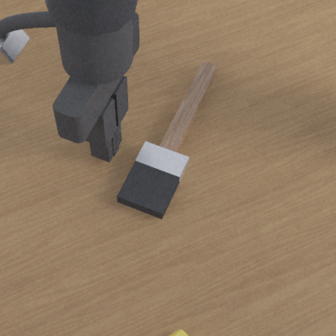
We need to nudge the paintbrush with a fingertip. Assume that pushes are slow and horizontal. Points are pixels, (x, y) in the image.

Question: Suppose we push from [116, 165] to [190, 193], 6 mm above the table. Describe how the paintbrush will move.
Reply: It slides, and turns counterclockwise by about 35° (seen from above).
